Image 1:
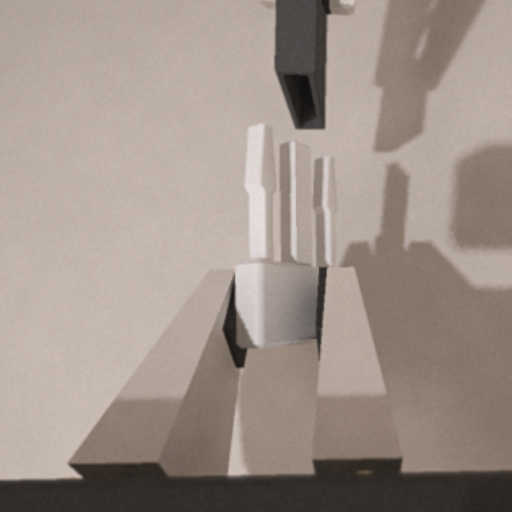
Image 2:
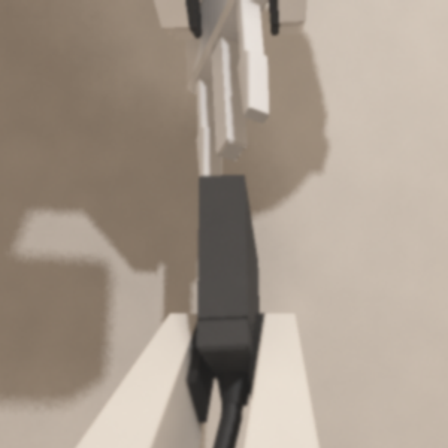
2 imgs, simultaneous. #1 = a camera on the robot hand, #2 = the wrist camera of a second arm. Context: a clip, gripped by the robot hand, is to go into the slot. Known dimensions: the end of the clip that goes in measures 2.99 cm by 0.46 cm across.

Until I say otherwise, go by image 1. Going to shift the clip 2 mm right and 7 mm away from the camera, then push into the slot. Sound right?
Not yet. Swing the clip's tail end 2° left, pivoting on its tip. Roll it 31° clockwise, as seen from its tail end. Then make that move, and guide it straight in.
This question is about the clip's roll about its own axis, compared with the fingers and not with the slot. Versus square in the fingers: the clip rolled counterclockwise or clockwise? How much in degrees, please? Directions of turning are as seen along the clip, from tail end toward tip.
31° counterclockwise
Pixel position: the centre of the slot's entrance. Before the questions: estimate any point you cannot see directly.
(303, 104)
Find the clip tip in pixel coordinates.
(295, 145)
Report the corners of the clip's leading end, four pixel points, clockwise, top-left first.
(247, 128), (263, 122), (334, 159), (320, 162)
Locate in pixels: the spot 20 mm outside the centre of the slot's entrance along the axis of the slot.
(301, 183)
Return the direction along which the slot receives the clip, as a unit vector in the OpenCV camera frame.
[0.02, -1.00, 0.01]
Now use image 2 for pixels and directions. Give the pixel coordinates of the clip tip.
(231, 152)
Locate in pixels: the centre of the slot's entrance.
(233, 223)
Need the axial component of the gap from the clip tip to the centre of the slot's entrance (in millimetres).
13
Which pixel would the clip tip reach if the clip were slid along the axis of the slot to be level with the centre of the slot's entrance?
(232, 202)
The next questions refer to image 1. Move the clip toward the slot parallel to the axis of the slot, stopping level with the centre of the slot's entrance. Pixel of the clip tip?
(296, 90)
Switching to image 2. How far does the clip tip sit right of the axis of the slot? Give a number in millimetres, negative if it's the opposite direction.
0
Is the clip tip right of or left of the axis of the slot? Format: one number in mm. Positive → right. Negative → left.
0
